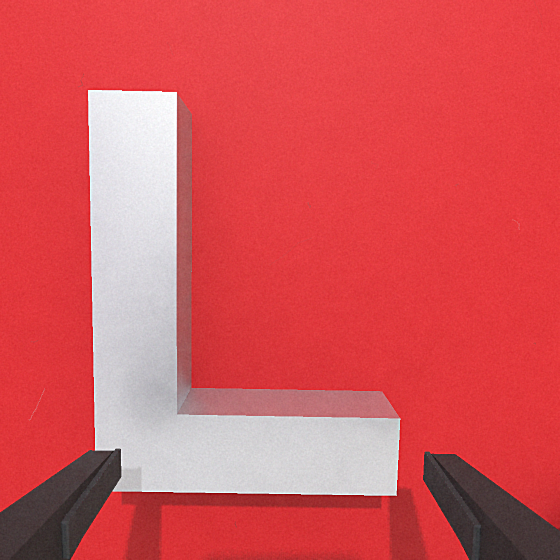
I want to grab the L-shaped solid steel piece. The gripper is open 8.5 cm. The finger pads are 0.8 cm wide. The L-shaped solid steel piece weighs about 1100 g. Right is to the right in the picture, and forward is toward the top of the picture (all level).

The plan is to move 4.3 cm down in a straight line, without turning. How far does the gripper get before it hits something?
About 2.1 cm
